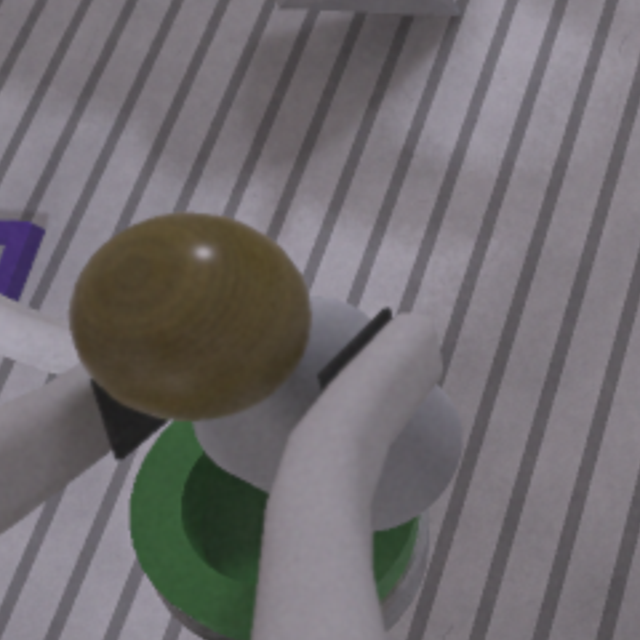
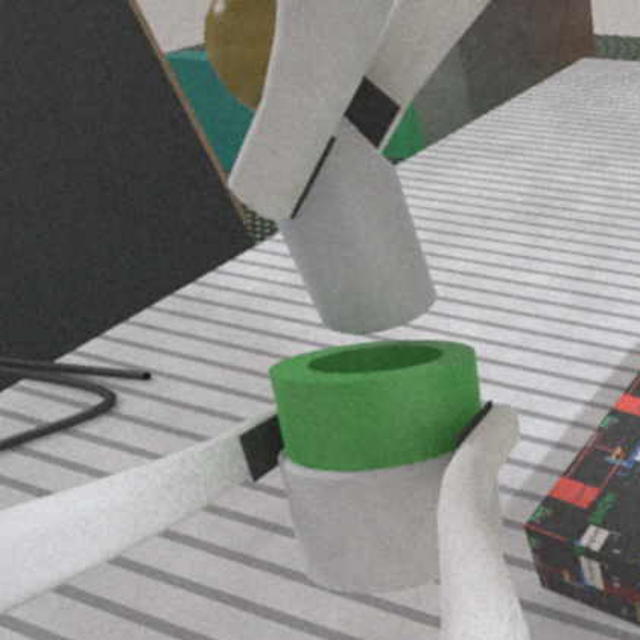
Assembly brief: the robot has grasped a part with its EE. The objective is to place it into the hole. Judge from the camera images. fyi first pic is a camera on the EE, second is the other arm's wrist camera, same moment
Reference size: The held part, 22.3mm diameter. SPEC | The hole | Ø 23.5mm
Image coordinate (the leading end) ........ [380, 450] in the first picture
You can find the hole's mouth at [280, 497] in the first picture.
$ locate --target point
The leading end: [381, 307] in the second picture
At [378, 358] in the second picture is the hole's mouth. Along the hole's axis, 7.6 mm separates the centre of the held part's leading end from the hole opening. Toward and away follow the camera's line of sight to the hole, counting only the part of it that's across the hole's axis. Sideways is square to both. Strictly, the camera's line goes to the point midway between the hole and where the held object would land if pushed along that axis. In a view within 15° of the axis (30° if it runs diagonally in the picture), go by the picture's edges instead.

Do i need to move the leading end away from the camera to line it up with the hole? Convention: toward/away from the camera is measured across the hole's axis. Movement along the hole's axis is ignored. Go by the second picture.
no
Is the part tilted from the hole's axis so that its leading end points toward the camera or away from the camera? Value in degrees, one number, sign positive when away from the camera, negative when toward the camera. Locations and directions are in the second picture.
16
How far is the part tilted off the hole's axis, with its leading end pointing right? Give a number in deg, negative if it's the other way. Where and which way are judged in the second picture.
11
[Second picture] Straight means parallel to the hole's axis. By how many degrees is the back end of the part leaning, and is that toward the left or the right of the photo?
11°, toward the left.
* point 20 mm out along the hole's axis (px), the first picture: [260, 459]
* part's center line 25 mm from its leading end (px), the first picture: [294, 387]
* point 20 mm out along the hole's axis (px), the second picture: [360, 248]
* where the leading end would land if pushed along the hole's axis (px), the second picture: [387, 344]
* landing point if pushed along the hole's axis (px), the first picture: [382, 464]
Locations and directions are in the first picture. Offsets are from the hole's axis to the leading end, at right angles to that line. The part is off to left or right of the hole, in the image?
Right
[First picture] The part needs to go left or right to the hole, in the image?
Left
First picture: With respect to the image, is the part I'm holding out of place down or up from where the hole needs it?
up
